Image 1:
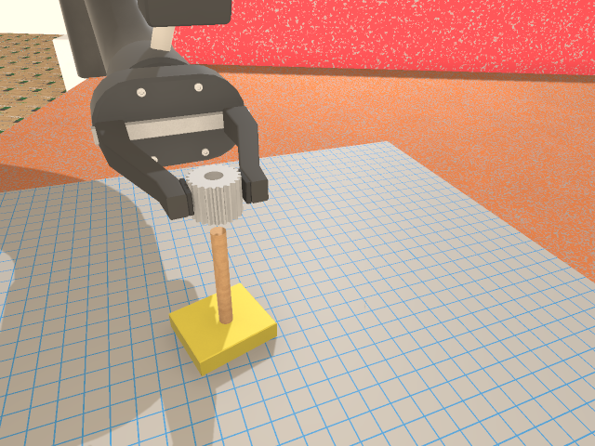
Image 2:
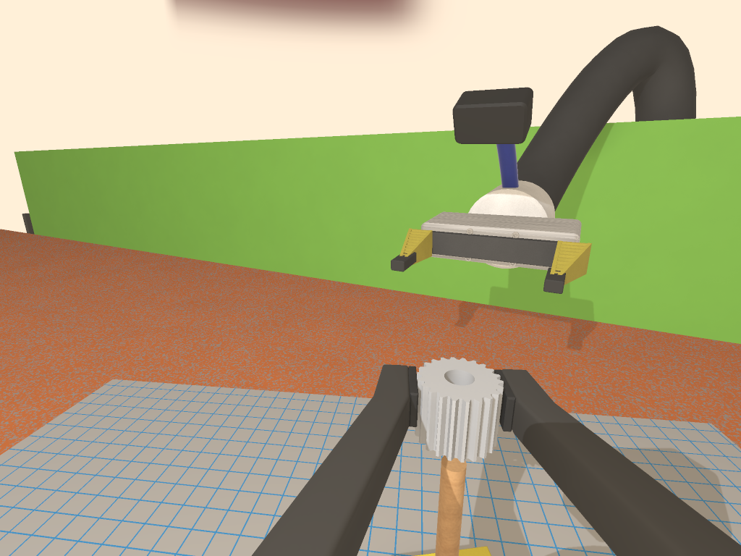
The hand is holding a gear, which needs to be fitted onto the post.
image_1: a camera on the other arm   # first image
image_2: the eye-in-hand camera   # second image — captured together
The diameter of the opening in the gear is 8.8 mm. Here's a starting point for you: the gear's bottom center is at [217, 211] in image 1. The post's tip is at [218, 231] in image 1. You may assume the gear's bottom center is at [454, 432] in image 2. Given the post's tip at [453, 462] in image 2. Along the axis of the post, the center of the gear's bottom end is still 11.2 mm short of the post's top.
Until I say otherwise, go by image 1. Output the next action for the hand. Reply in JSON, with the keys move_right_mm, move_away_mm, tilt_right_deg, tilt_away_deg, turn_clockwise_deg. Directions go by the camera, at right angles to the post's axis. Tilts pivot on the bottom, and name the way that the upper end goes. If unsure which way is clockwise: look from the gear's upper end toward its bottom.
{"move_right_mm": -0.4, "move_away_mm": -0.1, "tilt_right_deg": 0, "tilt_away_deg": 0, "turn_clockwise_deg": 0}
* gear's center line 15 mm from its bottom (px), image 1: [214, 183]
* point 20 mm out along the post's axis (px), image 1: [214, 195]
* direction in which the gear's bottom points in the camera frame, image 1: [-0.03, 0.83, 0.55]
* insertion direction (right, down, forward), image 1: [-0.03, 0.83, 0.55]
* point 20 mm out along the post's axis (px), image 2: [458, 407]
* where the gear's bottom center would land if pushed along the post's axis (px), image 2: [452, 462]
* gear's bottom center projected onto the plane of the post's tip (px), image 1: [218, 230]
